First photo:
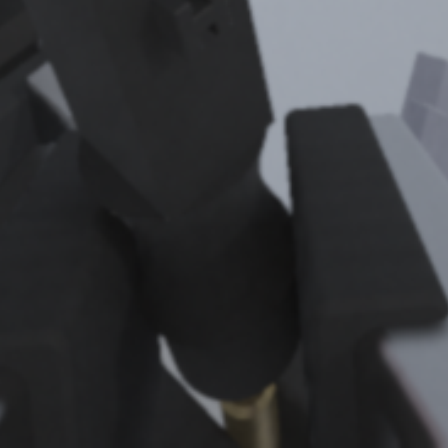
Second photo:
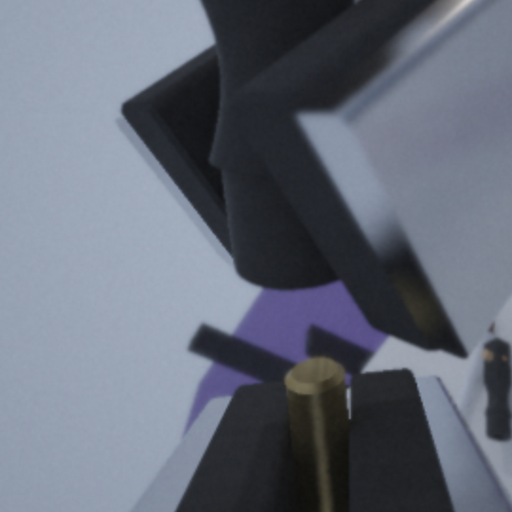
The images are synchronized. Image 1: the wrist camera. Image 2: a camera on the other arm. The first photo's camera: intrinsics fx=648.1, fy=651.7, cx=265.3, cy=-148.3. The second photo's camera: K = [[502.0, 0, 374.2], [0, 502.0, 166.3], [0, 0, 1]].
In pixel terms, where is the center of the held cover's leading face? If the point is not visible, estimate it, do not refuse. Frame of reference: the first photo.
[236, 321]

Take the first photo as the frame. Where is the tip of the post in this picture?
[244, 379]

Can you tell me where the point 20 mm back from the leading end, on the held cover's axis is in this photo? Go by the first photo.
[193, 186]

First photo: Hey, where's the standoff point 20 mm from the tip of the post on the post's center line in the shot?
[228, 276]

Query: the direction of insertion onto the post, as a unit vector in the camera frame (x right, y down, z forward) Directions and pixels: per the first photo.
[0.05, 0.86, 0.50]

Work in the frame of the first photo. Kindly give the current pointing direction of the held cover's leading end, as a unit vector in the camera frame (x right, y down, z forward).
[0.16, 0.88, 0.45]

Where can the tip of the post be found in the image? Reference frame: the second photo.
[314, 369]

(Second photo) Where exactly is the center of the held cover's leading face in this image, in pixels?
[302, 259]

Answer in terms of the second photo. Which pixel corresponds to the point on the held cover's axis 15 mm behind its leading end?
[289, 108]

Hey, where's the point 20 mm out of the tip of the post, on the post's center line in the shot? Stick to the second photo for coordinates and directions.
[295, 179]

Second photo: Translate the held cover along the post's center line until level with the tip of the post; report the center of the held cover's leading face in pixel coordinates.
[313, 369]

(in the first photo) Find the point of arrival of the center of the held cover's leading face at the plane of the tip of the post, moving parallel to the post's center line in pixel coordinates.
[245, 378]

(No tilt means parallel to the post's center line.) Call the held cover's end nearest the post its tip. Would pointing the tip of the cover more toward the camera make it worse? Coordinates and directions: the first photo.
Yes

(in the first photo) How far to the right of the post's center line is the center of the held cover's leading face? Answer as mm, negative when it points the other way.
0.1

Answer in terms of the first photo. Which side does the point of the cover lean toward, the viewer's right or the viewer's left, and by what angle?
The viewer's right, 5°

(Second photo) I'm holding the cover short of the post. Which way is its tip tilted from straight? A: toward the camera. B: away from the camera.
B

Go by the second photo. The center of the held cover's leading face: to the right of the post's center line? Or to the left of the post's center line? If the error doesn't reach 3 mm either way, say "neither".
neither
